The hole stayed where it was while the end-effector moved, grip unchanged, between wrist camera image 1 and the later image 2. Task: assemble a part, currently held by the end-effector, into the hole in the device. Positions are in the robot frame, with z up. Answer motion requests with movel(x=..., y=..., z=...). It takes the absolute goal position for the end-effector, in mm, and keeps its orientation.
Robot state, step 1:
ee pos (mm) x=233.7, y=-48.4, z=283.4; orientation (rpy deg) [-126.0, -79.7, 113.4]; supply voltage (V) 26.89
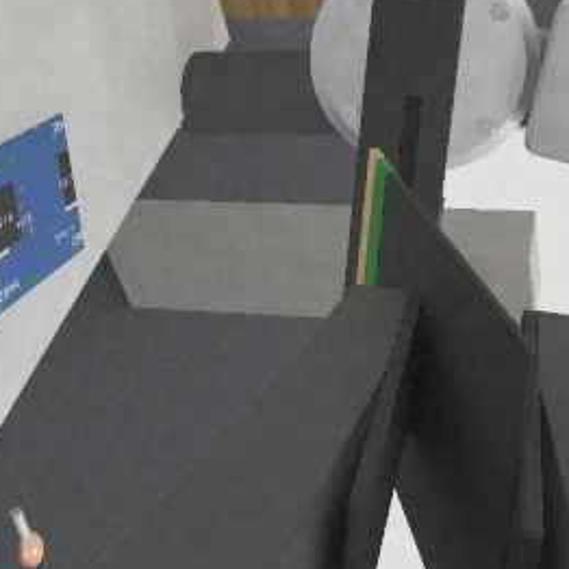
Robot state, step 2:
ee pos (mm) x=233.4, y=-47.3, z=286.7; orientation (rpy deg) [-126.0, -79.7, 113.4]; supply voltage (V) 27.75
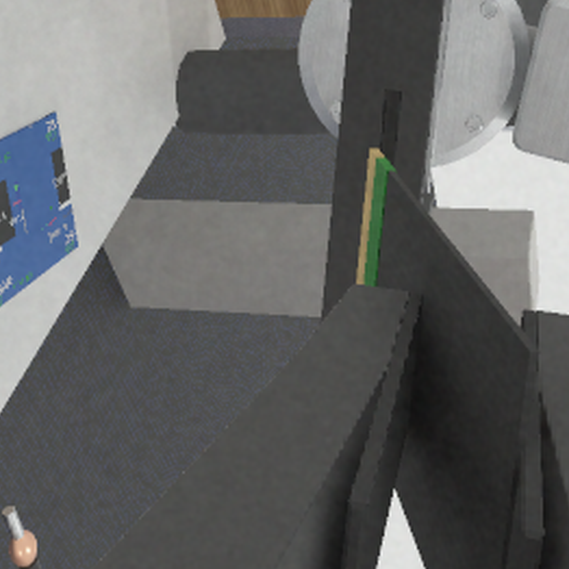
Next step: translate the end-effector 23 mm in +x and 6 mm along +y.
movel(x=256.4, y=-41.3, z=286.7)
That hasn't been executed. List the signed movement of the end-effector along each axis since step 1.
x=-0.3, y=1.1, z=3.3
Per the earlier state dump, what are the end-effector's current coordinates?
x=233.4, y=-47.3, z=286.7
